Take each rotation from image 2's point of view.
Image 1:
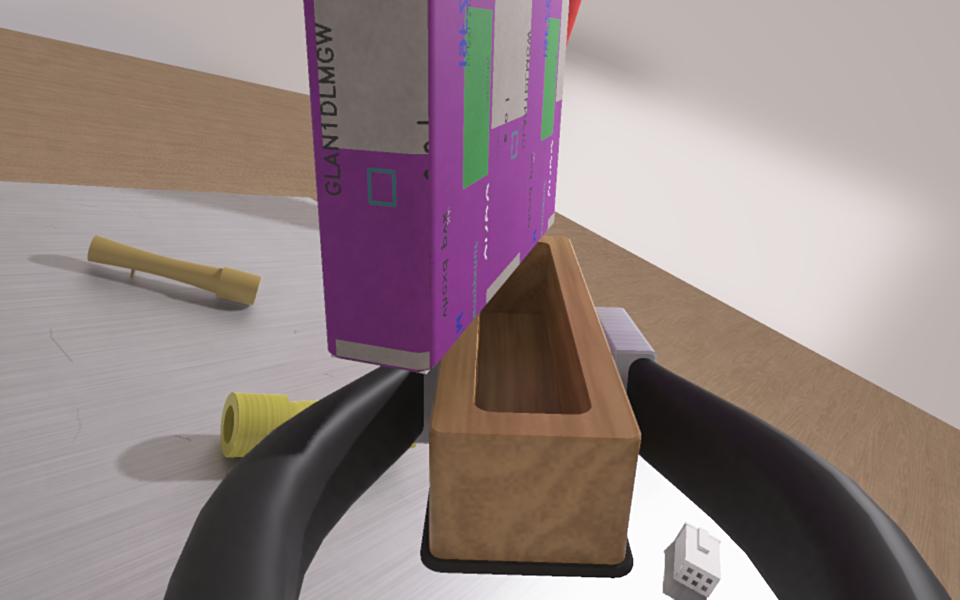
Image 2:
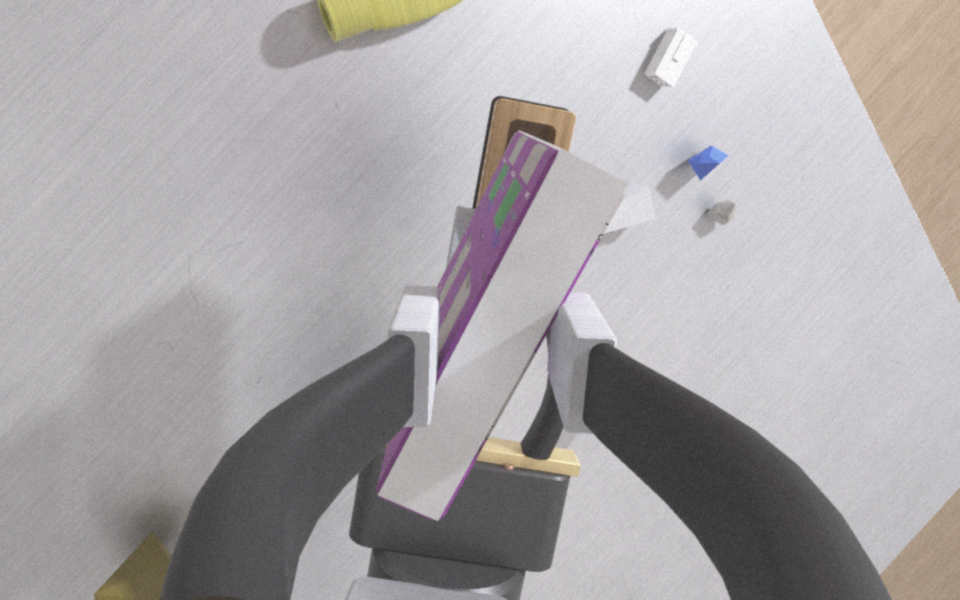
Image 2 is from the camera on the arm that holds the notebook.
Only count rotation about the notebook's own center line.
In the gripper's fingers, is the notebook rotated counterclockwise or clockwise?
Clockwise
